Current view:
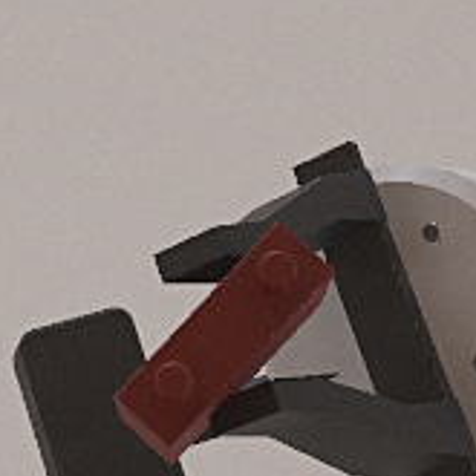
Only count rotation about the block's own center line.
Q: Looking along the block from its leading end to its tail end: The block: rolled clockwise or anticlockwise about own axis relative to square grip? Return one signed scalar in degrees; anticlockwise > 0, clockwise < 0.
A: 29
